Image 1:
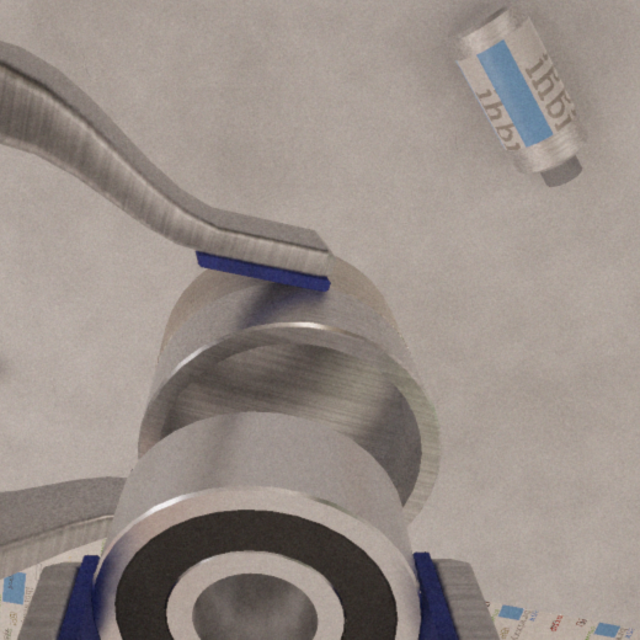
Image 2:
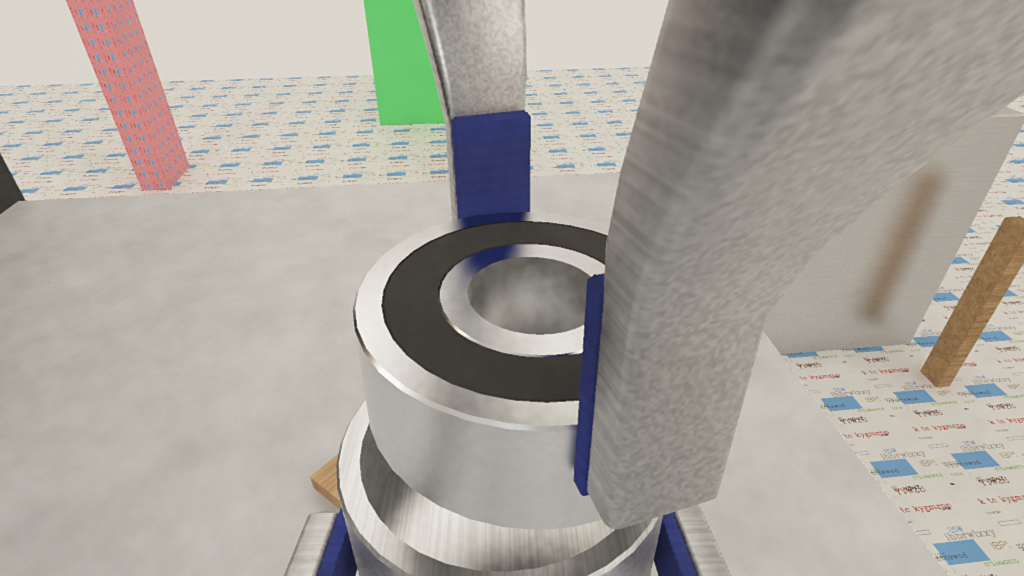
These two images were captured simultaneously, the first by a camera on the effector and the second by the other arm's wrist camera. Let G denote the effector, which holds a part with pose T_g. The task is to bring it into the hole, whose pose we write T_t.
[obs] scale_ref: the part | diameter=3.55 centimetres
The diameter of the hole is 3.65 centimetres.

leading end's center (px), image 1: (259, 532)
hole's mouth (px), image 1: (289, 461)
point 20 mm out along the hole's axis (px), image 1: (299, 570)
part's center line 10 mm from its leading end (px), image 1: (256, 598)
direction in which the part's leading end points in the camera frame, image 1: [0.06, -0.40, 0.91]
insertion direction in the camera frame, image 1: [0.00, -0.38, 0.92]
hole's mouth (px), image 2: (503, 437)
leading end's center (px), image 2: (528, 385)
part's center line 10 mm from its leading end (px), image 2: (533, 315)
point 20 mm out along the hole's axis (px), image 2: (501, 309)
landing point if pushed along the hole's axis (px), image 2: (527, 458)
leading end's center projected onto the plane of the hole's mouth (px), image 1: (258, 471)
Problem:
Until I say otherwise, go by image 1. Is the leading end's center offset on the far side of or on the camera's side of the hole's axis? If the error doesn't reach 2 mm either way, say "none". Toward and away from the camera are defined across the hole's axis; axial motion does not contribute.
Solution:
none
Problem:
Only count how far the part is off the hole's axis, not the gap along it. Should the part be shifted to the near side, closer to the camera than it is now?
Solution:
Yes
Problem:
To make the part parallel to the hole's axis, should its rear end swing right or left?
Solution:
right
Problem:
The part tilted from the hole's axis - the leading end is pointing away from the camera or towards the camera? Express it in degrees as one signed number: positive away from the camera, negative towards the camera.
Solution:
-1
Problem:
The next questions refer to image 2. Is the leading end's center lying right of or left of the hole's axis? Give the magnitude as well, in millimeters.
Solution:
3 mm right
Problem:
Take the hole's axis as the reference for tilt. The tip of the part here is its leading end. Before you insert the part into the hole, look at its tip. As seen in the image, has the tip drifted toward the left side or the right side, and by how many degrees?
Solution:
The left side, 2 degrees
